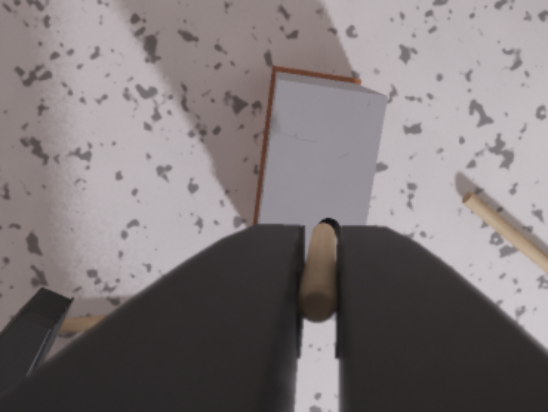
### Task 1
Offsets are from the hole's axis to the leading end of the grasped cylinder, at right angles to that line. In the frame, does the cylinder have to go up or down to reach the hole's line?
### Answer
It has to go down in the frame.
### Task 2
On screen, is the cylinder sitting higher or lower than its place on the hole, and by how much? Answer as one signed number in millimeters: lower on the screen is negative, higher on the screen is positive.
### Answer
+2 mm
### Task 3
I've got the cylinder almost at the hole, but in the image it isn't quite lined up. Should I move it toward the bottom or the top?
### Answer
bottom
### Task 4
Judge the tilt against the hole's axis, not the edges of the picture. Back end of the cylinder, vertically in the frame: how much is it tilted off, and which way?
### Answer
6°, up
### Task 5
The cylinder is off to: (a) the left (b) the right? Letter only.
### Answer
a
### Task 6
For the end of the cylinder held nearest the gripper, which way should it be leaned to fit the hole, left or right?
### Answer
right
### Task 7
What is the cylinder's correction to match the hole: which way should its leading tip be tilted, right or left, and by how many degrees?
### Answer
Left, 5 degrees
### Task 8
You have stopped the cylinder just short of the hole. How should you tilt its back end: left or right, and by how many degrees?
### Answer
Right, 5°
